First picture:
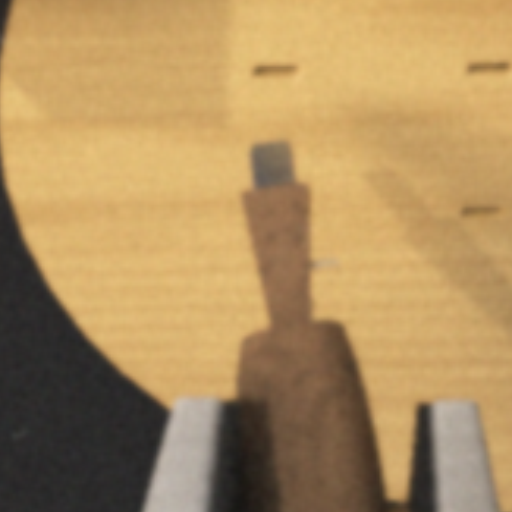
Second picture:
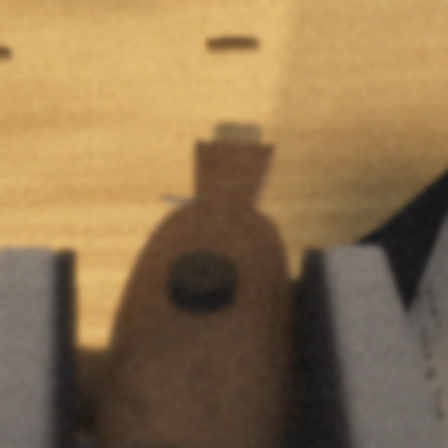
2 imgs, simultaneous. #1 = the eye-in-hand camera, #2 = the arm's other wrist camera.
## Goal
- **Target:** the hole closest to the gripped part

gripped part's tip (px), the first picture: (269, 143)
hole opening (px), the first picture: (276, 72)
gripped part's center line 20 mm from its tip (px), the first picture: (291, 320)
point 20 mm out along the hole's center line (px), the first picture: (263, 200)
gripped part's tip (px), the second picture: (239, 126)
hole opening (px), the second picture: (231, 45)
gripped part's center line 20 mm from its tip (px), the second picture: (220, 236)
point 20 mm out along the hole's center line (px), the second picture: (245, 188)
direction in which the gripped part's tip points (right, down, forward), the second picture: [0.17, -0.59, 0.79]
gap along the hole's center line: 11.7 mm
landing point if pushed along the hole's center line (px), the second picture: (230, 45)
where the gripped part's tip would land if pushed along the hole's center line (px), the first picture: (276, 72)
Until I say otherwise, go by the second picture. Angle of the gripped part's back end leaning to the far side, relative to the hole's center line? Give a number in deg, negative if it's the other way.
-18
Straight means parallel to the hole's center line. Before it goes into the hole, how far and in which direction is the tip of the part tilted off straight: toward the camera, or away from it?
18° away from the camera
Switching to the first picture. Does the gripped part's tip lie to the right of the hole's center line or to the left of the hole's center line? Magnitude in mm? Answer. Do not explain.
0.0 mm
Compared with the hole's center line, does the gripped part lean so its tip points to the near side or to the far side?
near side
